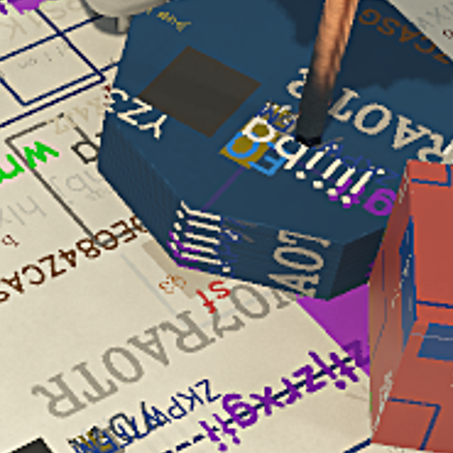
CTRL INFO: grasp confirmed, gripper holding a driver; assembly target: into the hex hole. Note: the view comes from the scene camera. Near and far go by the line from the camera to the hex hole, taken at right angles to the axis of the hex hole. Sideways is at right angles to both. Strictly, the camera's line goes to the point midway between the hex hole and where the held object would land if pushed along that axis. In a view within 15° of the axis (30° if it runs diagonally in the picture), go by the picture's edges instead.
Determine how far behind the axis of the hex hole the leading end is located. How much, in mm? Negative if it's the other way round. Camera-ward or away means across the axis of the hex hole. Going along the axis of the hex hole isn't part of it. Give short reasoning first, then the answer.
Leading end at (307, 129), hex hole at (308, 136)
Gap along the axis ≈ 2.9 mm
Pushed straight in, it lands at (306, 135)
Its miss has a component of 0.6 px away from the viewer
Scale that way ≈ 2.15 px/mm
Offset = 0.6 / 2.15 = 0.3 mm
Answer: 0.3

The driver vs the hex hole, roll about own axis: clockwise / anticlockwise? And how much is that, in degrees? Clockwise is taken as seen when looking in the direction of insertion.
Hard to tell from this view: probably between 10° clockwise and 18° anticlockwise. I'd look again from closer, or from another side.

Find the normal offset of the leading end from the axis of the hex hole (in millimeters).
0.9 mm
